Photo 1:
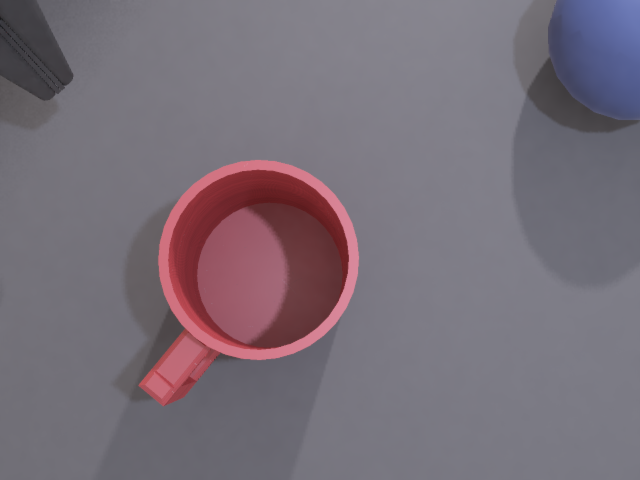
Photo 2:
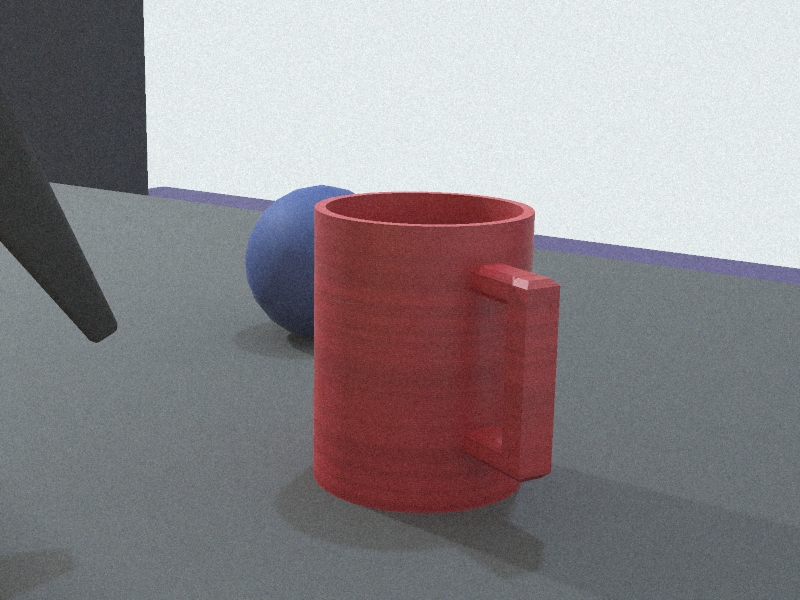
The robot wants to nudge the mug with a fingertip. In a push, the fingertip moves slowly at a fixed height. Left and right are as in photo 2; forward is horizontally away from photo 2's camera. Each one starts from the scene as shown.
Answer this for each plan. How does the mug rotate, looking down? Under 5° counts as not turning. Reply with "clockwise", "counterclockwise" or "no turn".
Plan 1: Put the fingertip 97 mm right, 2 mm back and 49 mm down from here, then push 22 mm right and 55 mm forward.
counterclockwise
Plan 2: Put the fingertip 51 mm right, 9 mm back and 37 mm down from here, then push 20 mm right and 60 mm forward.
clockwise
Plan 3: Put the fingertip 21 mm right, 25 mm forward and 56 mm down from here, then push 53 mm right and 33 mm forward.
clockwise
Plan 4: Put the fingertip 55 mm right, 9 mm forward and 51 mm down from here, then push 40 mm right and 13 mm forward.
counterclockwise
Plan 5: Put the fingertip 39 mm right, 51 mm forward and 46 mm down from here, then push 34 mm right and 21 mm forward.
clockwise
